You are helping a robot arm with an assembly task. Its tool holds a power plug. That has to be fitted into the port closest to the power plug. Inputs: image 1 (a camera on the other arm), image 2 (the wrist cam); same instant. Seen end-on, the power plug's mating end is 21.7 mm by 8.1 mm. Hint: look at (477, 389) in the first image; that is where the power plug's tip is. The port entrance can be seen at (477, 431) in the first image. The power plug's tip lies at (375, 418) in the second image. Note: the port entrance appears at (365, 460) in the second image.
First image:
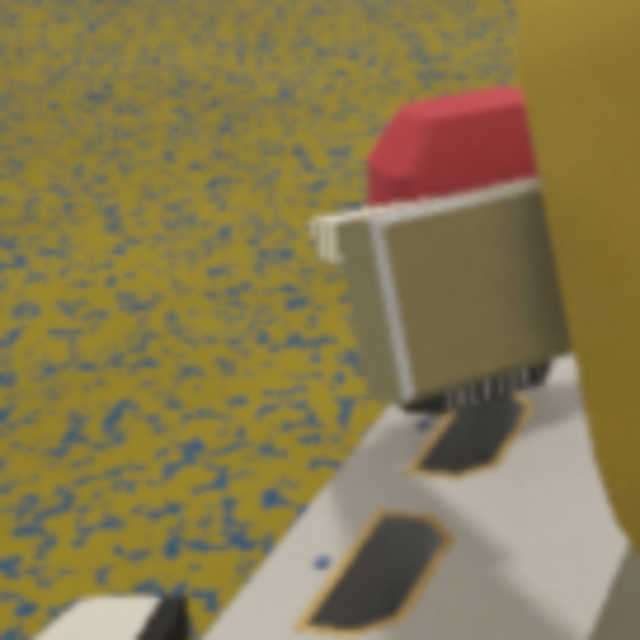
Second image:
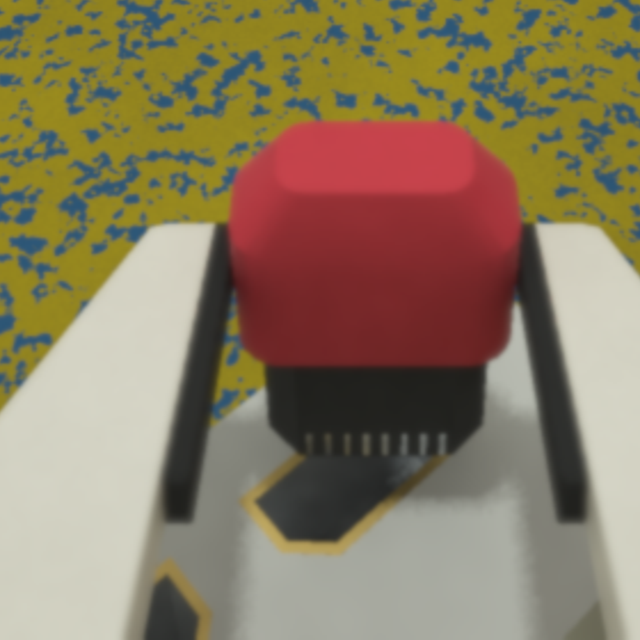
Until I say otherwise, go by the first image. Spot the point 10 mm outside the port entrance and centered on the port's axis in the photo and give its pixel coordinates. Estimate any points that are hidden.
(474, 360)
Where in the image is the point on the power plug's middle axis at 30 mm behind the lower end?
(470, 168)
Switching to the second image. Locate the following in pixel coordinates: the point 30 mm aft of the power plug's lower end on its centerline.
(374, 222)
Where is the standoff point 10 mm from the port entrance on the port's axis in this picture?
(364, 403)
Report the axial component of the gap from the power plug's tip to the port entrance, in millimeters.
5.1 mm
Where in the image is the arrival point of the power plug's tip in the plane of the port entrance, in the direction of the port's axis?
(376, 447)
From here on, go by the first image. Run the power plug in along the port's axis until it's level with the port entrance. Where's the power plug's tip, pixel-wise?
(479, 424)
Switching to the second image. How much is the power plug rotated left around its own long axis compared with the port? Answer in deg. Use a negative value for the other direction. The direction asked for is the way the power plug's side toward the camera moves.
42
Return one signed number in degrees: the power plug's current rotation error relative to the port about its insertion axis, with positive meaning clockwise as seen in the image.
42
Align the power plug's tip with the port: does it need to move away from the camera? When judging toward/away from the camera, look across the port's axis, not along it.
no
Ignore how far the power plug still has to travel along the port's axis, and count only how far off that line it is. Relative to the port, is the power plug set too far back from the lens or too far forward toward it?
Too far back from the lens, 1.4 mm.
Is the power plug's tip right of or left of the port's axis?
right
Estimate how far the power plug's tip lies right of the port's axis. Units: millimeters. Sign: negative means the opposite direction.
1.1
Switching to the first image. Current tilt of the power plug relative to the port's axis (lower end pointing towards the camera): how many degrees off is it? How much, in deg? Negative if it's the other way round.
0
